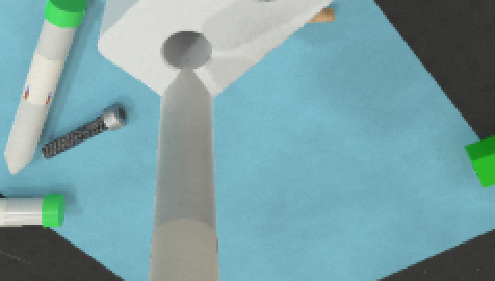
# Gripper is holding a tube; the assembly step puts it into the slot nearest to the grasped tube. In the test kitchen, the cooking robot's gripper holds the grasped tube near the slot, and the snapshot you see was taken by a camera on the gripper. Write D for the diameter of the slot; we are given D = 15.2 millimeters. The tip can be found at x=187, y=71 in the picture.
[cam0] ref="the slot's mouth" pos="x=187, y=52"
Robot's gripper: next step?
It's lined up and straight, so push it straight in.
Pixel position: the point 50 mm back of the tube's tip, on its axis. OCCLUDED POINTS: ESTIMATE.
x=185, y=214
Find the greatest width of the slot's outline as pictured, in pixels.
49 px
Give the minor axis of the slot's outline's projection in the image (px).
39 px
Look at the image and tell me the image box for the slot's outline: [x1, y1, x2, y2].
[162, 32, 211, 71]
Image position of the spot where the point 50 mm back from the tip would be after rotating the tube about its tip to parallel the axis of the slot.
x=185, y=214
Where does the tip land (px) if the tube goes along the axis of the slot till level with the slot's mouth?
x=187, y=52
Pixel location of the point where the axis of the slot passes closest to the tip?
x=187, y=71
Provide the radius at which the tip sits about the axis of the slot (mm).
0 mm
